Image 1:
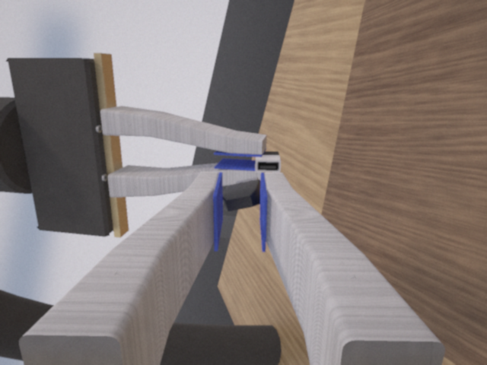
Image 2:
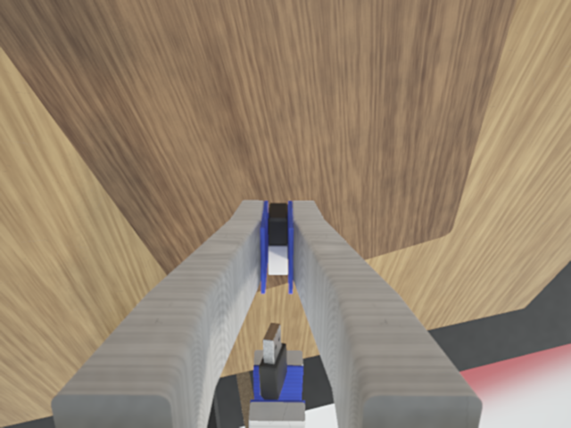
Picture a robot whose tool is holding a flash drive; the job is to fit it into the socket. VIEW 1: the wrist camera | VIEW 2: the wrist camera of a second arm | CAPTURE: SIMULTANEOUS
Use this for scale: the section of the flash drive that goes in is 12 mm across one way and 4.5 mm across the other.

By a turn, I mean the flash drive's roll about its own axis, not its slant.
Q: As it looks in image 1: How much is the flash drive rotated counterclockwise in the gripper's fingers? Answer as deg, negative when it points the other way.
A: +14
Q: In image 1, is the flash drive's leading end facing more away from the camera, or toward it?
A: Away
